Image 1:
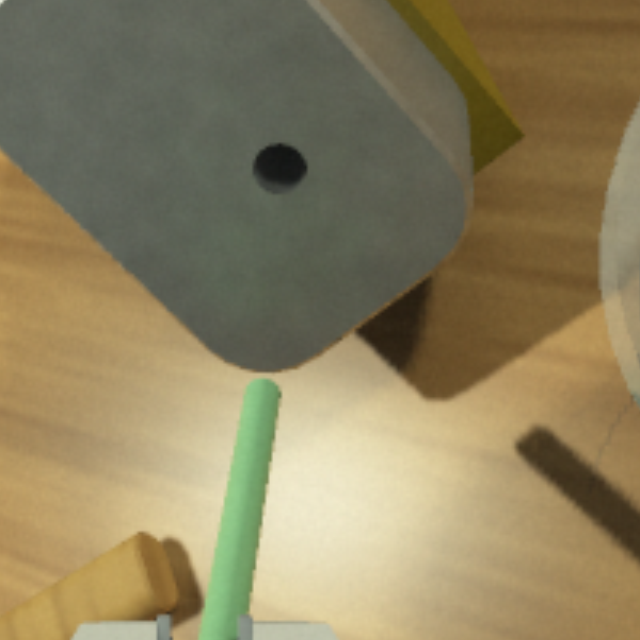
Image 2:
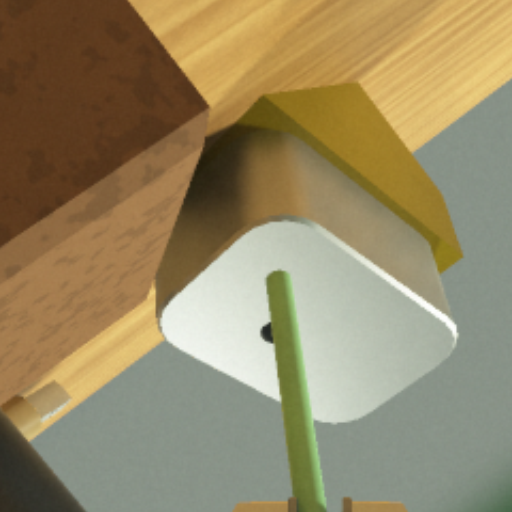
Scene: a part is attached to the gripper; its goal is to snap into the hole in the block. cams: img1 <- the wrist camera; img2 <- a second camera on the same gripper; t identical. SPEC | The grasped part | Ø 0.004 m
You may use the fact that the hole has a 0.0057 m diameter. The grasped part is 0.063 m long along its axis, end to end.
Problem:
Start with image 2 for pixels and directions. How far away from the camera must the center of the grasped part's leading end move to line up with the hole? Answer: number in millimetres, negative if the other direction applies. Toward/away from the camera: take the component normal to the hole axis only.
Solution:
21.9

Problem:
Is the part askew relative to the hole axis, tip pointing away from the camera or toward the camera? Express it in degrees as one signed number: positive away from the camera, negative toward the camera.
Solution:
0
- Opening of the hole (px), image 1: (279, 169)
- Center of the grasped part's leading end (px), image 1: (263, 392)
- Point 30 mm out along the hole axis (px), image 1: (249, 307)
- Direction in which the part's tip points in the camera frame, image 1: [0.12, -0.61, 0.79]
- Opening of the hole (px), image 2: (275, 332)
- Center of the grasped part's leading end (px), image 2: (278, 278)
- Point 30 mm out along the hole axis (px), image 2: (295, 468)
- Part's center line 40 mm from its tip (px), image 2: (308, 494)
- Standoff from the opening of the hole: 9.6 mm
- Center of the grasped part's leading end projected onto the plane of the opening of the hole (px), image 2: (272, 237)
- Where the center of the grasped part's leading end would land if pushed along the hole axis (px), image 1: (271, 347)
